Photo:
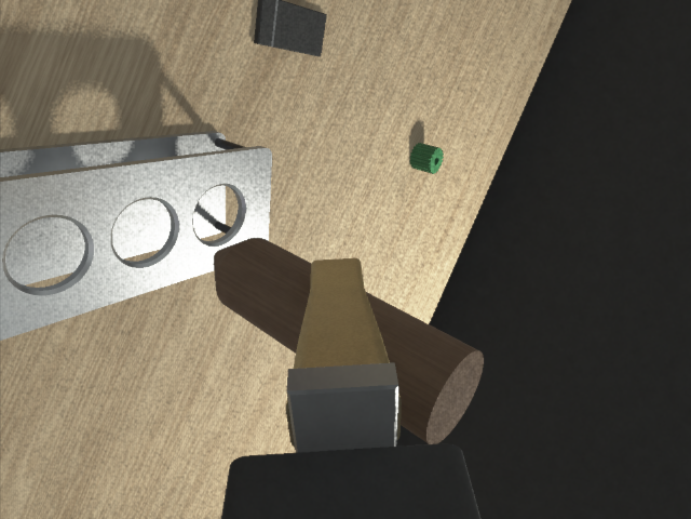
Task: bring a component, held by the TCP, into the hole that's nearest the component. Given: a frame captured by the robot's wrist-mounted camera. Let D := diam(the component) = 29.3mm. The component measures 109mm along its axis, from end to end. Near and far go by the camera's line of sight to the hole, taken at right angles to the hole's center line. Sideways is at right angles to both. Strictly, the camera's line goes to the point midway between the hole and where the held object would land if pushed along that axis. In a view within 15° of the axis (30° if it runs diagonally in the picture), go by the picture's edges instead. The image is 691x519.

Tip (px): (219, 256)
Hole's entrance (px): (146, 233)
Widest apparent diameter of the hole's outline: 69 px
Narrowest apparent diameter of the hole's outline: 58 px
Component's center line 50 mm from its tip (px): (308, 309)
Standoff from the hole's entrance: 48 mm
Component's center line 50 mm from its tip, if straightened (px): (310, 305)
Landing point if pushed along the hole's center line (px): (153, 221)
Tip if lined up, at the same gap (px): (212, 270)

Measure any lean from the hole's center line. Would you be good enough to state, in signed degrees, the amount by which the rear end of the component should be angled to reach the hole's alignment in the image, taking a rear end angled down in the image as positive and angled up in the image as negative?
-1.8°

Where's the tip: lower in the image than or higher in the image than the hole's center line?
Higher
